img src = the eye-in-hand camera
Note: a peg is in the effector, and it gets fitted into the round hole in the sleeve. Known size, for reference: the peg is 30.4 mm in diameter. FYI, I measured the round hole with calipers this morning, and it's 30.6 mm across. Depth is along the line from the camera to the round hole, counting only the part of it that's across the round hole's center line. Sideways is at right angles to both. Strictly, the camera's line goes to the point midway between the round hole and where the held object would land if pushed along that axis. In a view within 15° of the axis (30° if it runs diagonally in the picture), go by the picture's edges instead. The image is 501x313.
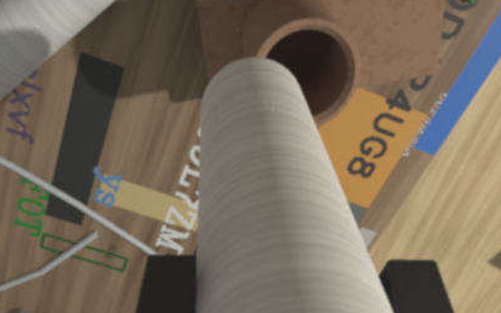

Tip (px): (251, 110)
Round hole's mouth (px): (304, 78)
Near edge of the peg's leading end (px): (234, 61)
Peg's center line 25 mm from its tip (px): (257, 144)
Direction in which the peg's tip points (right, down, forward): [0.01, -0.62, 0.79]
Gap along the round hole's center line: 34 mm
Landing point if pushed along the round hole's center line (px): (245, 75)
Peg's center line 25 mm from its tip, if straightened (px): (257, 144)
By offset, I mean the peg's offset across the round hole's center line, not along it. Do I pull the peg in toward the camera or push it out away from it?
Push it out away from the camera, 8 mm.
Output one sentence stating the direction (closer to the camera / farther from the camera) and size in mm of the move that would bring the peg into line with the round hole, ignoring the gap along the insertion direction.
Move it 8 mm farther from the camera.
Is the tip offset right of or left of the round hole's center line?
Left
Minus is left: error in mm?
-19 mm
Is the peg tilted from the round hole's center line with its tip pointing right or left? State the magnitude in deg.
0.0 degrees
